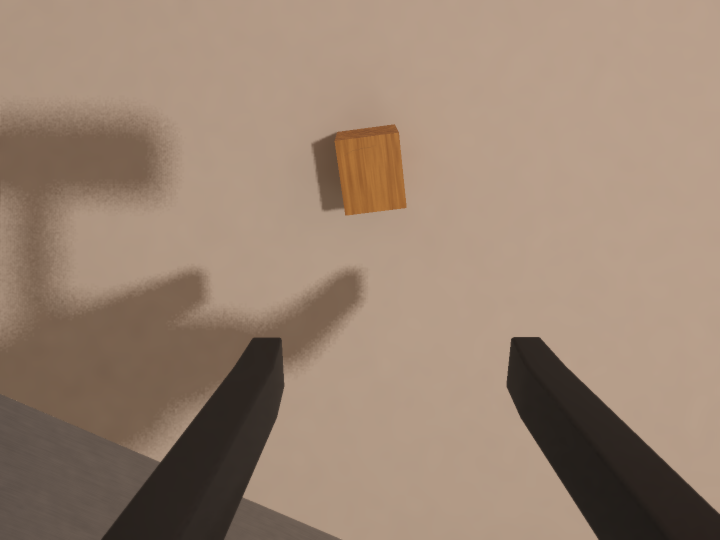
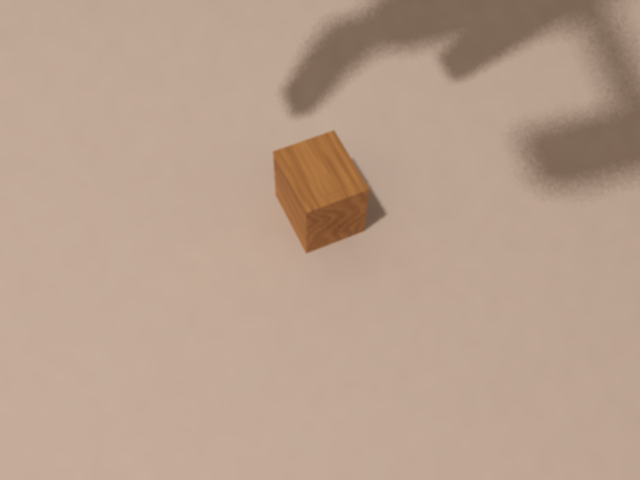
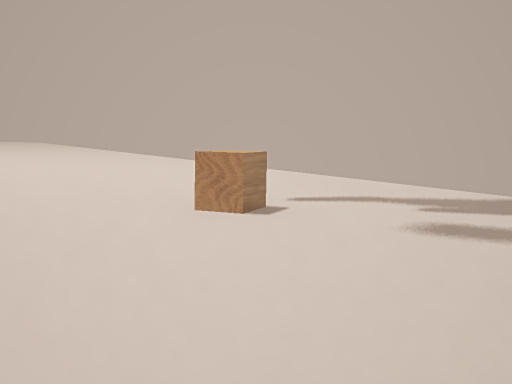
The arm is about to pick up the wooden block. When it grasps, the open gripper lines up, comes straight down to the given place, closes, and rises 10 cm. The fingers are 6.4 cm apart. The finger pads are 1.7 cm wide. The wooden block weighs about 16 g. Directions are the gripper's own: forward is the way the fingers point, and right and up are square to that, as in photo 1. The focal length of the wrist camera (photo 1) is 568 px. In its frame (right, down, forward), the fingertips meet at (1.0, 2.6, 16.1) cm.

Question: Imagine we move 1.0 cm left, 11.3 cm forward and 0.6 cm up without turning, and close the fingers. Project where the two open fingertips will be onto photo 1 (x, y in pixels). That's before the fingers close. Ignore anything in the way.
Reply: (290, 229) and (428, 229)

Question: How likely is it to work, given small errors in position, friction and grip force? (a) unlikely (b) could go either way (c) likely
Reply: a

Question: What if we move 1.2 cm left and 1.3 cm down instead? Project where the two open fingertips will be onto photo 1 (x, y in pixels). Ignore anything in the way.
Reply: (243, 401) and (462, 401)

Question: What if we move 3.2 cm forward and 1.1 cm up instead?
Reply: (294, 284) and (488, 283)

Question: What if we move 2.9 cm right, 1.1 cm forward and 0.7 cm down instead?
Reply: (383, 365) and (591, 365)

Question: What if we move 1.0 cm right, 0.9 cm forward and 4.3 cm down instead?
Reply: (323, 464) and (519, 463)
